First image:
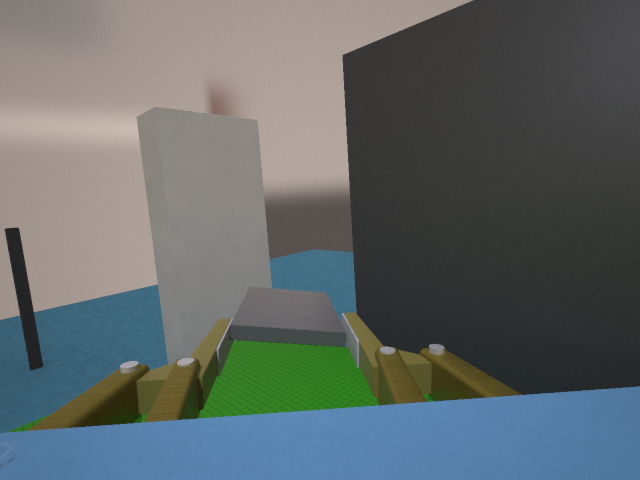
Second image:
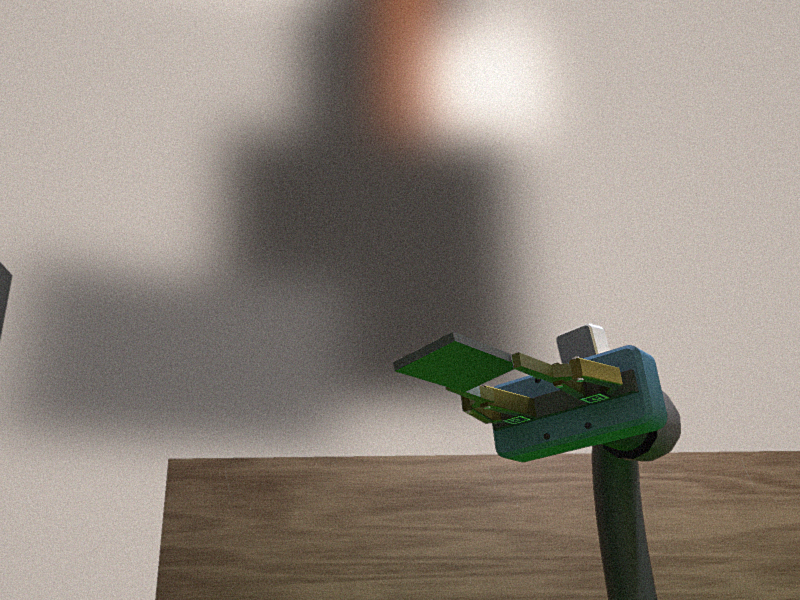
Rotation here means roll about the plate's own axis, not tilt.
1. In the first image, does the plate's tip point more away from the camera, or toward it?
Away

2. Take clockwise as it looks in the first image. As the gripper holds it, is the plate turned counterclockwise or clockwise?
Clockwise
